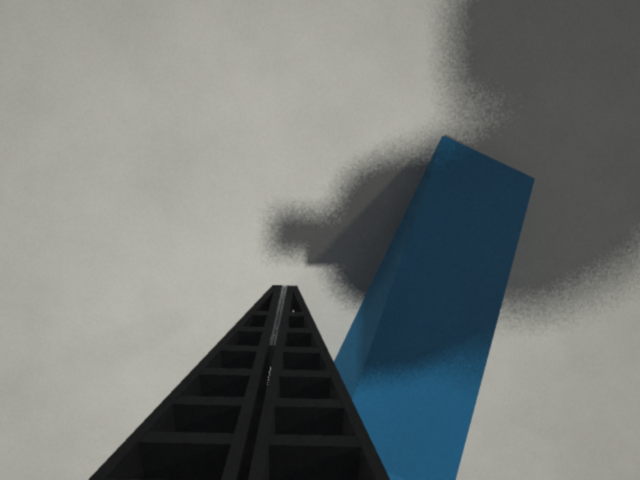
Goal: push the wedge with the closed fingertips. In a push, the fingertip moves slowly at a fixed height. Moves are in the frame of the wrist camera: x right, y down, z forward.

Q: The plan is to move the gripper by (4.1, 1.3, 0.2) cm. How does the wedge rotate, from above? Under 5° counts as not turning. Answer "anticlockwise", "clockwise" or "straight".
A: straight

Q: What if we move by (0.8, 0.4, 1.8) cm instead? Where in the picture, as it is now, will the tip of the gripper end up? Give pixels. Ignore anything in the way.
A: (308, 296)

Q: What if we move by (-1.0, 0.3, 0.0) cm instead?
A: (254, 303)

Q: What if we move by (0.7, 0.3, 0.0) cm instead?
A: (304, 303)

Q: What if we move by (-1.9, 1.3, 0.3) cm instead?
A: (232, 329)

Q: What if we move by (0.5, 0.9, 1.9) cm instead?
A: (303, 310)
